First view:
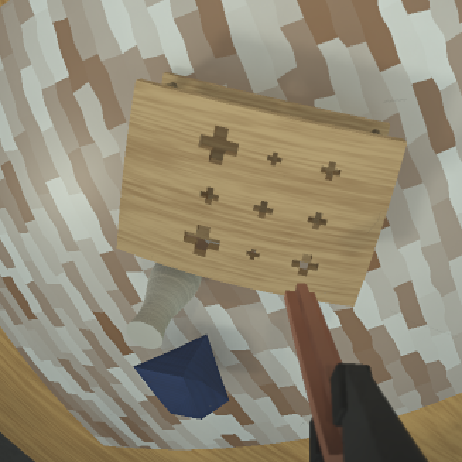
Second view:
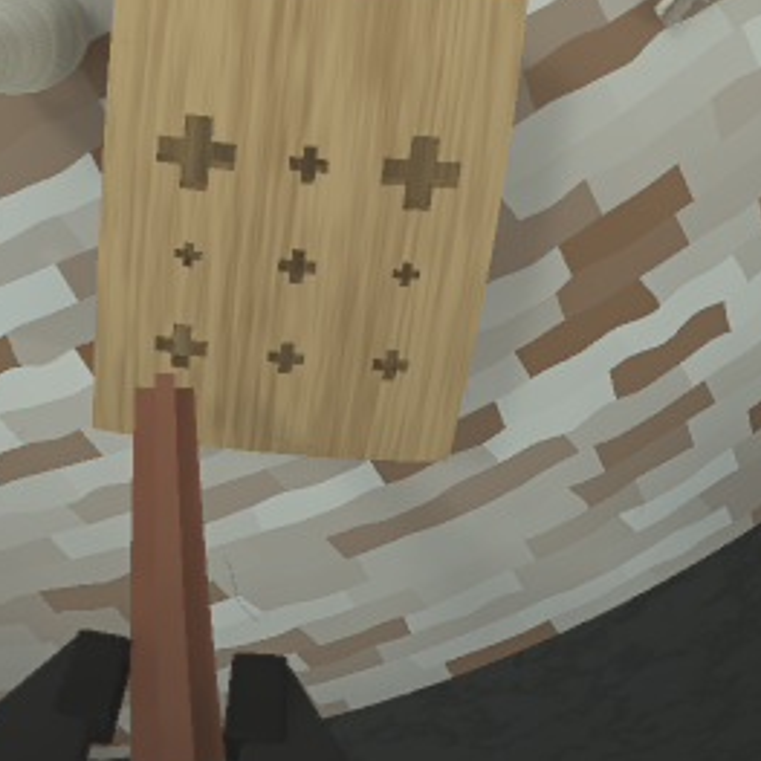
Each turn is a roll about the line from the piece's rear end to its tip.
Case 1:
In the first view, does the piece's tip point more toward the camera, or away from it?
Away
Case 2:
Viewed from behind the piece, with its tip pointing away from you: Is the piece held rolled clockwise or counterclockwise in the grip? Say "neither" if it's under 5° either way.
neither
